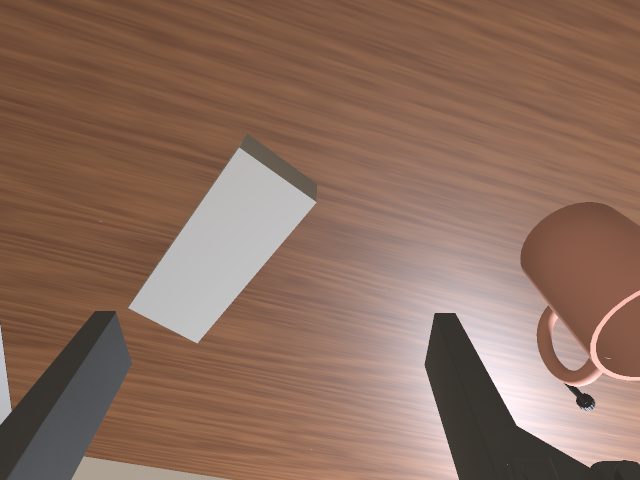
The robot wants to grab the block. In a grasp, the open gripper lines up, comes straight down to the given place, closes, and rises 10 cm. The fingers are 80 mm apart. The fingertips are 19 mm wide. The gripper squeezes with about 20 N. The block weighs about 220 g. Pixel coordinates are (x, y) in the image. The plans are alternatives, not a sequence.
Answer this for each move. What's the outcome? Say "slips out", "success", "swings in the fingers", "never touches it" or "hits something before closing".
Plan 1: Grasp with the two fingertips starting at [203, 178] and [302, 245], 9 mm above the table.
success
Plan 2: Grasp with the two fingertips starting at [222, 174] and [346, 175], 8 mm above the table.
hits something before closing
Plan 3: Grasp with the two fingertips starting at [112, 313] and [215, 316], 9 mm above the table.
hits something before closing
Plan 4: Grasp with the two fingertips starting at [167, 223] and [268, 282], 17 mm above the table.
success
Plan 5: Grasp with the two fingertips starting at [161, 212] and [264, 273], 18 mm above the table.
success
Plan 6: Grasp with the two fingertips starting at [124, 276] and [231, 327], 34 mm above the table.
never touches it
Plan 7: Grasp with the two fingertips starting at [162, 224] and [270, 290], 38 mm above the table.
never touches it
